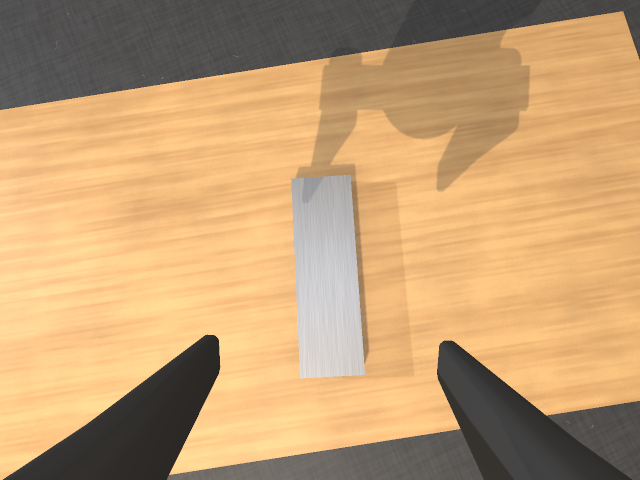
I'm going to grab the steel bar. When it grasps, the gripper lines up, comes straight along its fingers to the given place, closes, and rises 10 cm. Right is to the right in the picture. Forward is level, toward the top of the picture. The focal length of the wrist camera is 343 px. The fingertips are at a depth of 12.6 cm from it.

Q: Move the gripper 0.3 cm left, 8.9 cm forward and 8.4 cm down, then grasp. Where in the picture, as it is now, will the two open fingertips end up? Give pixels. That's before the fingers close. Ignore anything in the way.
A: (262, 189) and (385, 190)

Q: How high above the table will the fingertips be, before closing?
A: 3.1 cm

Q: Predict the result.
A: The fingers miss it, and close on air.

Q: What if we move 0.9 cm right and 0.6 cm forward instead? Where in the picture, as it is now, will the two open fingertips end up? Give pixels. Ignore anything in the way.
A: (243, 337) and (460, 343)
